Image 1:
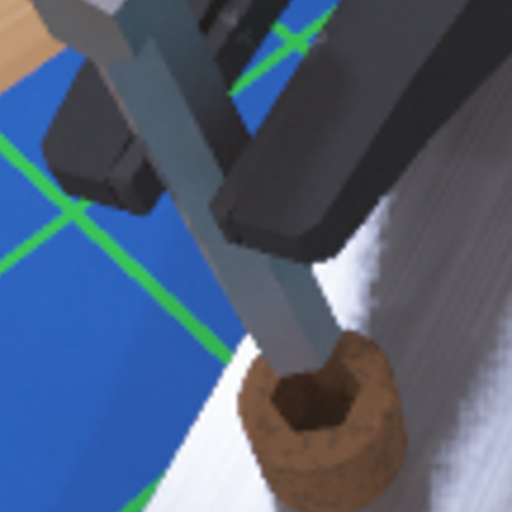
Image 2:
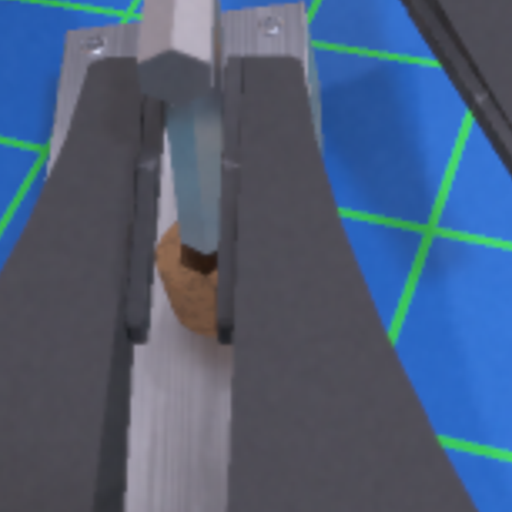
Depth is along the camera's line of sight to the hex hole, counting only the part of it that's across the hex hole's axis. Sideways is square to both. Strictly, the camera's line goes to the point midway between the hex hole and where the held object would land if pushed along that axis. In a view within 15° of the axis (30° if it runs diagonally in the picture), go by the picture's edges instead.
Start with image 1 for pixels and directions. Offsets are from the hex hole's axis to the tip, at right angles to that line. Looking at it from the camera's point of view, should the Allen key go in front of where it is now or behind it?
front
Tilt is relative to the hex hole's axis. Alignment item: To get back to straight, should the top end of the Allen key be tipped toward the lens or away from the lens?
The top end should be tipped 5° toward the lens.
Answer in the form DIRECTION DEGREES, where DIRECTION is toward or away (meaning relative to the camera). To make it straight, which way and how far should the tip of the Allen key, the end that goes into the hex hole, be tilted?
away 5
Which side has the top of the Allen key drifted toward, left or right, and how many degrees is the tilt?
Left, 6°
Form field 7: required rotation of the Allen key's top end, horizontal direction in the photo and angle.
Right, 6°
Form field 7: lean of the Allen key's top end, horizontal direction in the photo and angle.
Left, 6°
